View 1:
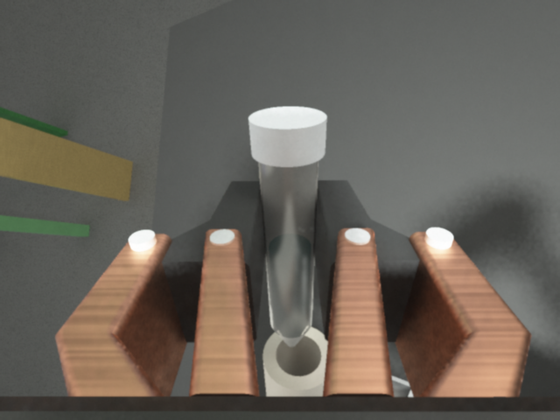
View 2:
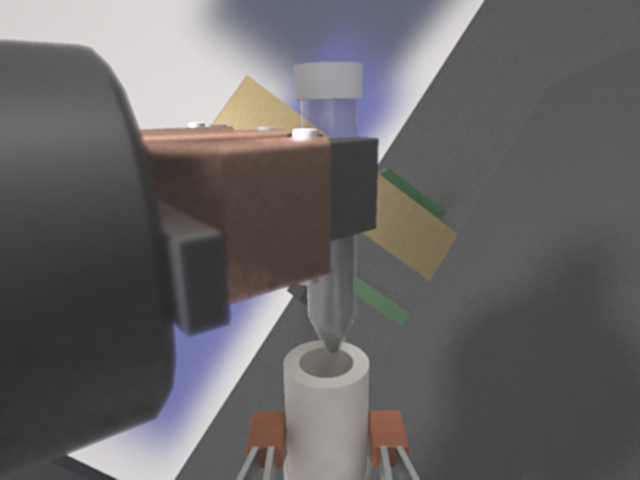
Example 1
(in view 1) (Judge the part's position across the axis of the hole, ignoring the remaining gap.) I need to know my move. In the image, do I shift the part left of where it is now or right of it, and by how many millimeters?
Right of it, 2.6 mm
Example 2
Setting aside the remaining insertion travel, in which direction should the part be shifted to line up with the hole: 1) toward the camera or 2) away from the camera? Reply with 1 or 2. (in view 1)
1
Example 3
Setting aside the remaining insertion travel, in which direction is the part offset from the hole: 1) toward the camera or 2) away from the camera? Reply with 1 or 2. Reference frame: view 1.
2
